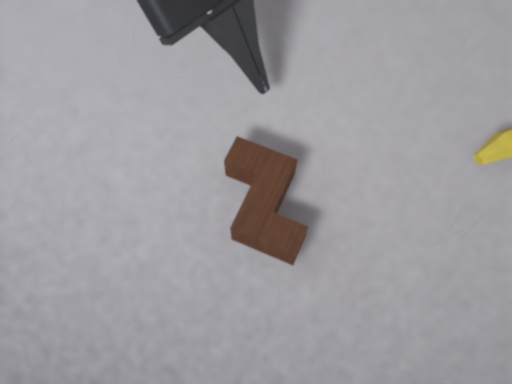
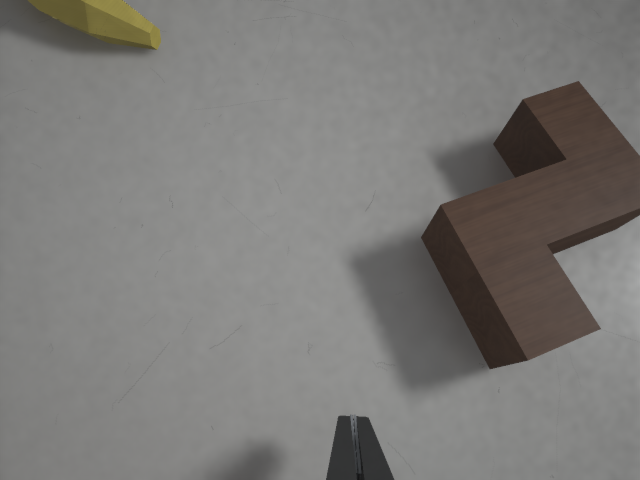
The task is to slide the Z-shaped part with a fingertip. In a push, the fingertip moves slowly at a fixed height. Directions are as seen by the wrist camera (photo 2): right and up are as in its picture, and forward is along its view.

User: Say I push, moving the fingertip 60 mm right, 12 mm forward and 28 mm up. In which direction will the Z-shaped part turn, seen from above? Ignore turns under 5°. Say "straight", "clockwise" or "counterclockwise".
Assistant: counterclockwise

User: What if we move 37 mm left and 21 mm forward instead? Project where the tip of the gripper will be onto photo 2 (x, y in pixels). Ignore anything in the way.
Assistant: (235, 395)

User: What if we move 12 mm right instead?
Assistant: (396, 423)

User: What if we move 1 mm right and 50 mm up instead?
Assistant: (355, 245)
